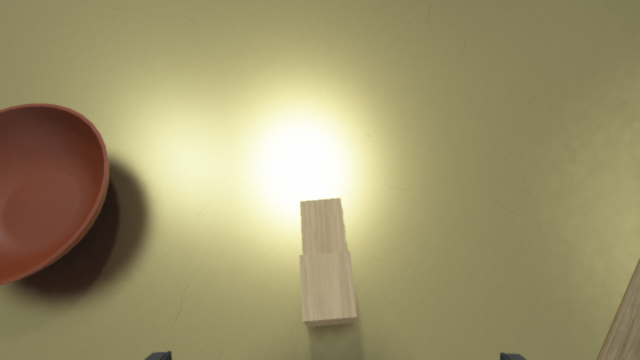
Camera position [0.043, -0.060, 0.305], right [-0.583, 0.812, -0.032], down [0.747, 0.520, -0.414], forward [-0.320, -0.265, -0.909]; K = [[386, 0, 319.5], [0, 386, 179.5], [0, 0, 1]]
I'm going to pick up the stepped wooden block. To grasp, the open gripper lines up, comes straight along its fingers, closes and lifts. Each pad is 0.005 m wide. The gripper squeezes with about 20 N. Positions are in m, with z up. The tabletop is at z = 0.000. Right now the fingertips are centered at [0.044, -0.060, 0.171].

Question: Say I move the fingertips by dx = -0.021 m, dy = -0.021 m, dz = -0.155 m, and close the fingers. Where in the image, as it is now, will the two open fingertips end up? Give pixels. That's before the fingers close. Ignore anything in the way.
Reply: [254, 311] and [398, 311]

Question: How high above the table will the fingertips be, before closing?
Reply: 0.016 m

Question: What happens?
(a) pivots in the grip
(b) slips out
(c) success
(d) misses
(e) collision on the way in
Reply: c
